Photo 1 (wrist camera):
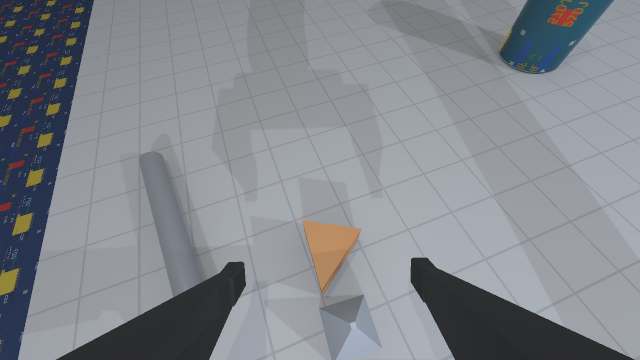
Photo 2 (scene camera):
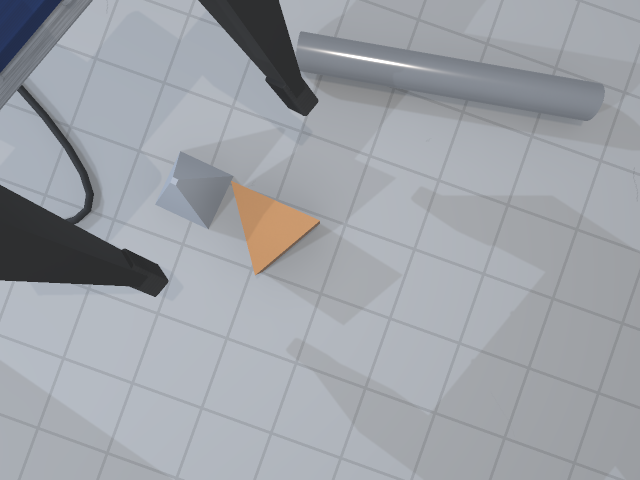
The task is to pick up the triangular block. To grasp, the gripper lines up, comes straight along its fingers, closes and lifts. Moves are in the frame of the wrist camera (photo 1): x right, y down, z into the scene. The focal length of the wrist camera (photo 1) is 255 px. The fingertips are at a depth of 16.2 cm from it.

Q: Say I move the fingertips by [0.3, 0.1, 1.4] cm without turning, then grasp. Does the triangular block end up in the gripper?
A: No.

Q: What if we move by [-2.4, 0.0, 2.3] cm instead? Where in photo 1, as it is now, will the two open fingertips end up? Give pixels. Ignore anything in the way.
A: [222, 262] and [366, 259]

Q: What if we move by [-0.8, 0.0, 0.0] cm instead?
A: [232, 274] and [397, 270]
